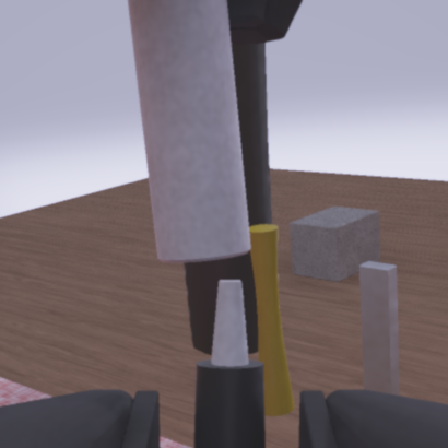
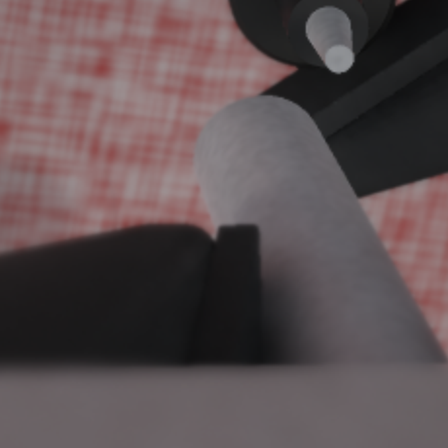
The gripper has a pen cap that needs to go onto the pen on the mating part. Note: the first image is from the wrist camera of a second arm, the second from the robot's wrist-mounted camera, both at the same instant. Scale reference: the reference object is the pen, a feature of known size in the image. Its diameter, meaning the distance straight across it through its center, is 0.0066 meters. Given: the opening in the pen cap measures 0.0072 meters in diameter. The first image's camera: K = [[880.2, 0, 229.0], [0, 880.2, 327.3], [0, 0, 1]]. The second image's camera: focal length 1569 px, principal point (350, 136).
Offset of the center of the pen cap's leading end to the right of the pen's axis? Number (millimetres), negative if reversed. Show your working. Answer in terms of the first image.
Leading end at (204, 256), pen at (230, 280)
Gap along the axis ≈ 1.9 mm
Pushed straight on, it lands at (204, 276)
Its miss has a component of 25.5 px left
Scale that way ≈ 10.9 px/mm
Offset = 25.5 / 10.9 = 2.3 mm
=> -2.3
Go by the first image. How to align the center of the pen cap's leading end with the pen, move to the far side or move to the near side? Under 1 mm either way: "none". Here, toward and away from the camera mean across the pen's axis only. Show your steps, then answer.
The first image: leading end at (204, 256), pen at (230, 280)
The second image: leading end at (257, 154), pen at (339, 59)
Let g be the gap along the axis, d the offset away from the first image's camera, and s the offset to the right in the first image
s ≈ -2.3 mm
In the first image it looks 2.4 mm out along the axis: 1.0 g + 0.06 d = 2.4
In the second image it looks -7.5 mm across the axis (right is positive): -0.98 d - 0.19 s = -7.5
Solving: g = 1.9 mm, d = 8.1 mm
=> near side
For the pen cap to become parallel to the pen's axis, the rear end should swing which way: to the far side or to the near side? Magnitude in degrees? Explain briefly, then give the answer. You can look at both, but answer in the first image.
If it were straight, the pen cap would be seen about 88° from end-on
It's seen about 84° from end-on
Its rear end leans 88 - 84 = 4° to the near side, so its leading end points to the far side
=> 4° to the far side
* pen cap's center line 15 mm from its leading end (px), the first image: (187, 95)
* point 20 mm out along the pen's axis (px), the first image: (230, 44)
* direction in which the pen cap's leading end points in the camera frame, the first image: [0.10, 0.98, 0.19]
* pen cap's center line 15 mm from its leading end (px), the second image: (303, 254)
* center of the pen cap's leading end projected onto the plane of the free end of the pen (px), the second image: (255, 144)
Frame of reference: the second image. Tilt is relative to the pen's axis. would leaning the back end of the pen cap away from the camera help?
no
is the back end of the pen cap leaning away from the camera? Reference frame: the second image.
yes
